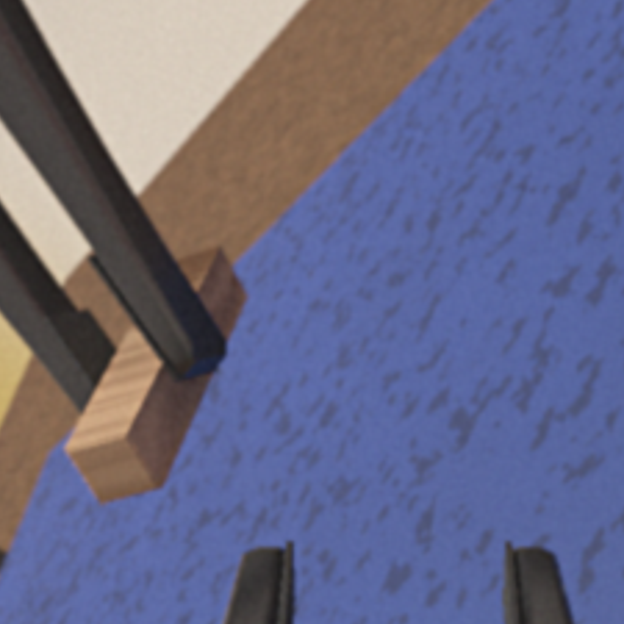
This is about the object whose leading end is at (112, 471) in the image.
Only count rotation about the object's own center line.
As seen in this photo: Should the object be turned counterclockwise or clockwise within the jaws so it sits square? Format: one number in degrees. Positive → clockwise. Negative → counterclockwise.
-31
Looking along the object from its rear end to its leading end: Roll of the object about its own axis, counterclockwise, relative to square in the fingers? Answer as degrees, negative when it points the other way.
31
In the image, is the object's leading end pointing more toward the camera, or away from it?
Toward
